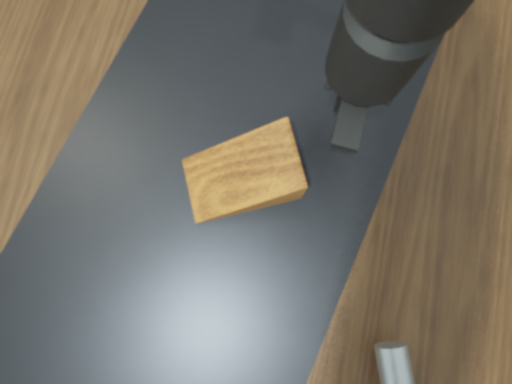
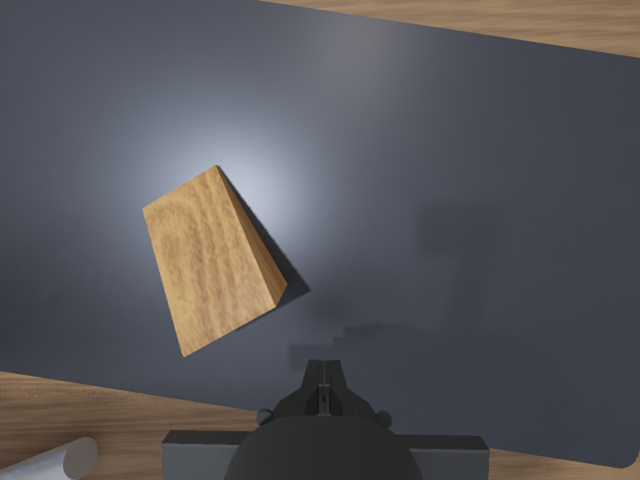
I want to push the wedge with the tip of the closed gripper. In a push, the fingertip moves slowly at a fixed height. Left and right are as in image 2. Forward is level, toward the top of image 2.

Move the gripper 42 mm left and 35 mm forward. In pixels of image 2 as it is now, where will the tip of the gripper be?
(234, 300)

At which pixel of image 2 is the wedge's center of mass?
(218, 267)

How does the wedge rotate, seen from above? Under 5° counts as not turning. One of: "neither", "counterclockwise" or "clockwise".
neither
